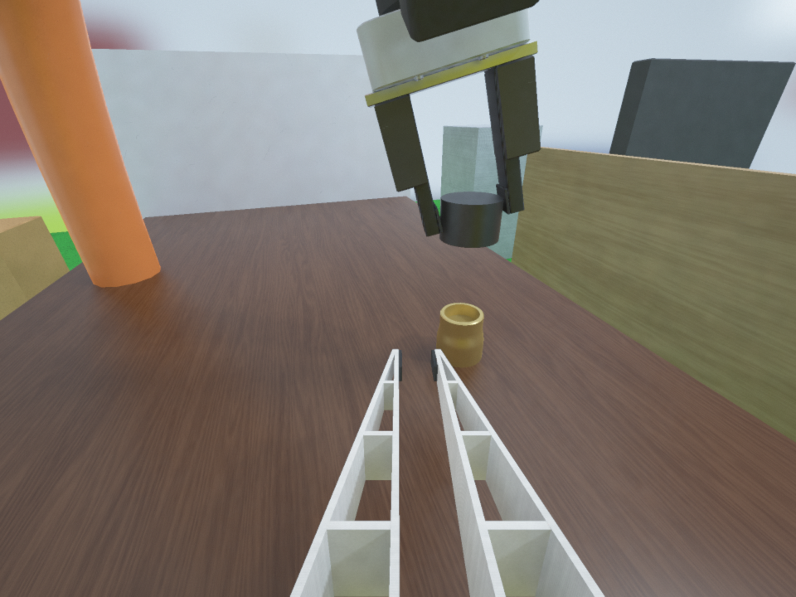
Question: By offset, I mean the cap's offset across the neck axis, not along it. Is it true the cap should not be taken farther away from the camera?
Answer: No
